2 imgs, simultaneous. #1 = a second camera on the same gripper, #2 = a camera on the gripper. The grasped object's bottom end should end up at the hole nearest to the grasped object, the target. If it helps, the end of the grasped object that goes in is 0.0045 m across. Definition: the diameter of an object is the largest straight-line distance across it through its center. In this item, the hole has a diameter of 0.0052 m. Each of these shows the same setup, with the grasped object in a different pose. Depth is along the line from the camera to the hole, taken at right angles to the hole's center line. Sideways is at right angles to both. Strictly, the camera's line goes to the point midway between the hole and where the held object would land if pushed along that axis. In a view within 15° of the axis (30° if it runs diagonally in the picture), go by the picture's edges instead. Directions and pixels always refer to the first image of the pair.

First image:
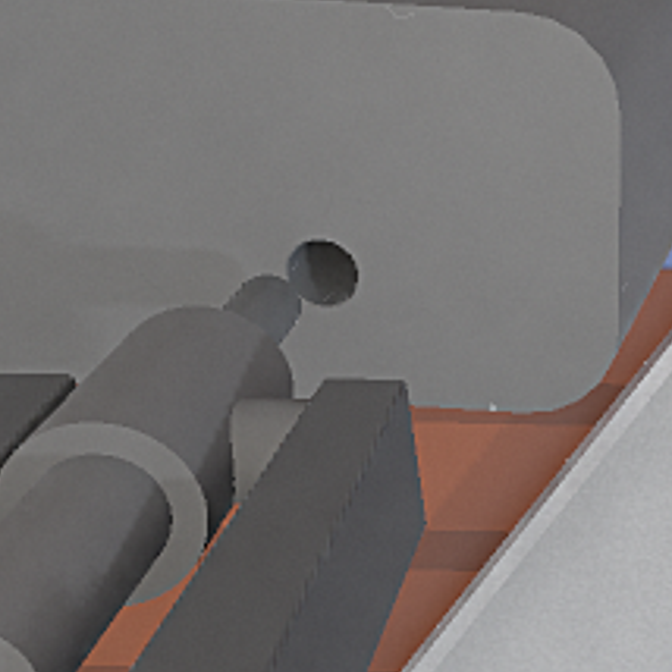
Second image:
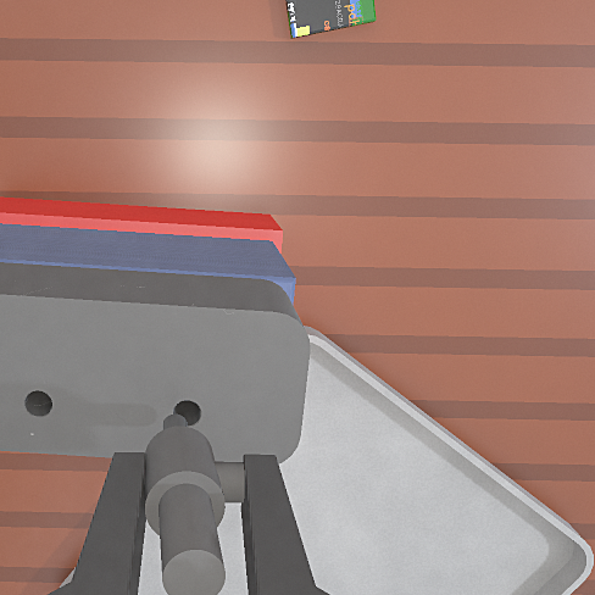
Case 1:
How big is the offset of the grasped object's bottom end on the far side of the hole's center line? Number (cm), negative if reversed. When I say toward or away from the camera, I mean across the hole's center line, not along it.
0.19
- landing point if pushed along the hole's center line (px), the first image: [292, 280]

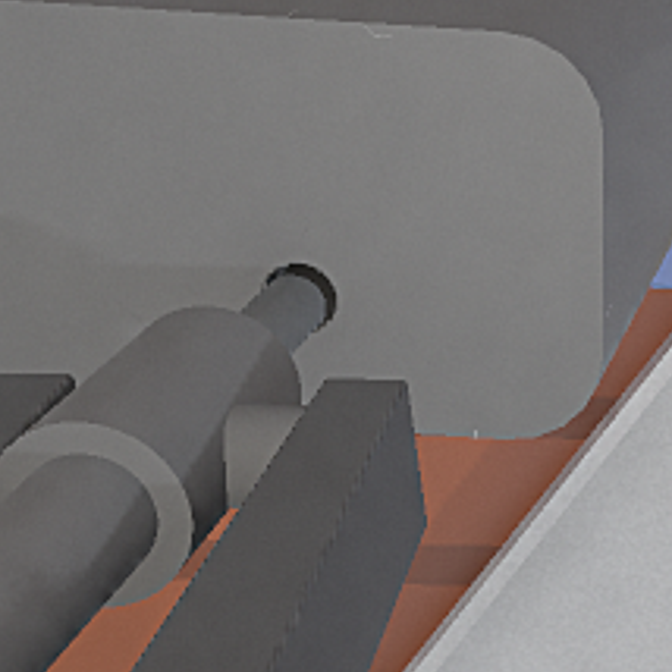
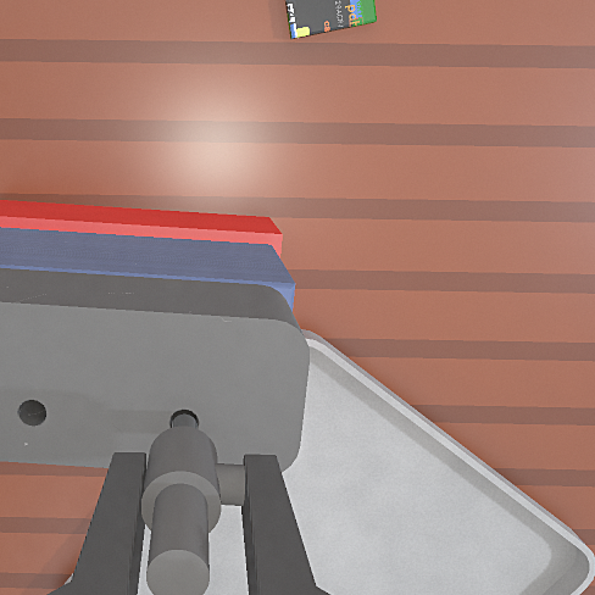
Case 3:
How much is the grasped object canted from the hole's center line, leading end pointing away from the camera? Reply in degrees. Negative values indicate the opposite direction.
0
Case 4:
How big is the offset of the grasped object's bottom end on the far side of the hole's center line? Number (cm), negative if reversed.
-0.01
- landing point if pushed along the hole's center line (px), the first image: [300, 298]
